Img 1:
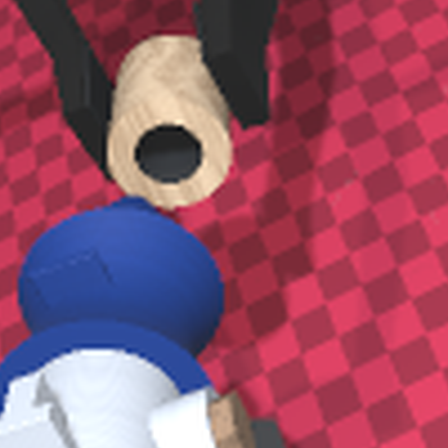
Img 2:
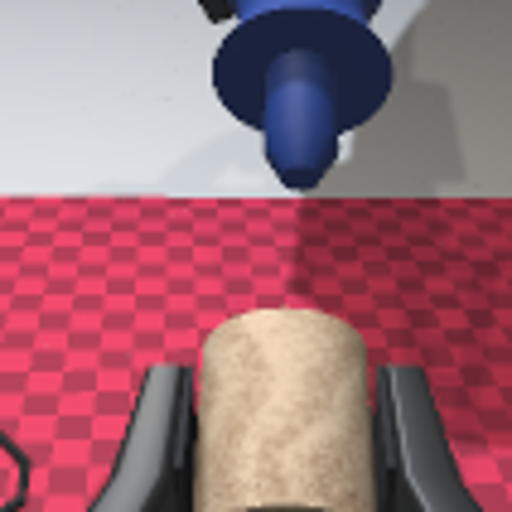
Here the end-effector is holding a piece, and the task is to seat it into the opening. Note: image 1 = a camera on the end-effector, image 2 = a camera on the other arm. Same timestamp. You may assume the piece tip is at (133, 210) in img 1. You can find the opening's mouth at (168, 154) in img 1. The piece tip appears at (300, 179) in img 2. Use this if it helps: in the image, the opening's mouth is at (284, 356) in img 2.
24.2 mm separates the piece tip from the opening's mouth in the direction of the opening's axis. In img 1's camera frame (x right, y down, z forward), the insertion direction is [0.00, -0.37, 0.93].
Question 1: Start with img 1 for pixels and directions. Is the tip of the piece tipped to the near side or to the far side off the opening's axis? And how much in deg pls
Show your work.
If it were straight, the piece would be seen about 33° from end-on
It's seen about 33° from end-on
Its rear end leans 33 - 33 = 0°
Answer: 0 degrees
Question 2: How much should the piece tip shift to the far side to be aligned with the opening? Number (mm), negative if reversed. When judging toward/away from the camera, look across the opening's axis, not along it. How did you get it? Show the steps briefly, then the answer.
Img 1: tip at (133, 210), opening at (168, 154)
Img 2: tip at (300, 179), opening at (284, 356)
Let g be the gap along the axis, d the offset away from img 1's camera, and s the offset to the right in img 1
s ≈ -4.7 mm
In img 1 it looks 8.4 mm out along the axis: 0.51 g + 0.86 d + 0.02 s = 8.4
In img 2 it looks 23.6 mm out along the axis: 0.84 g - 0.48 d - 0.26 s = 23.6
Solving: g = 24.1 mm, d = -4.4 mm
Answer: +4.4
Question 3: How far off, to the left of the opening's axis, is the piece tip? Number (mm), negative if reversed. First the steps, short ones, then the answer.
Tip at (133, 210), opening at (168, 154)
Gap along the axis ≈ 24.2 mm
Pushed straight in, it lands at (142, 128)
Its miss has a component of 28.8 px left
Scale that way ≈ 6.08 px/mm
Offset = 28.8 / 6.08 = 4.7 mm
Answer: +4.7
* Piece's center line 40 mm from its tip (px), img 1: (106, 396)
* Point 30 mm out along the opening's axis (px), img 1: (162, 260)
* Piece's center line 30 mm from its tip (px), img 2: (303, 37)
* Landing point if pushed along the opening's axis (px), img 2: (302, 328)
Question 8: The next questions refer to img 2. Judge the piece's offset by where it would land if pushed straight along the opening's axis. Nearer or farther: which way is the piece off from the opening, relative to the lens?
Nearer
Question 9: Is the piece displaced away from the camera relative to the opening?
No
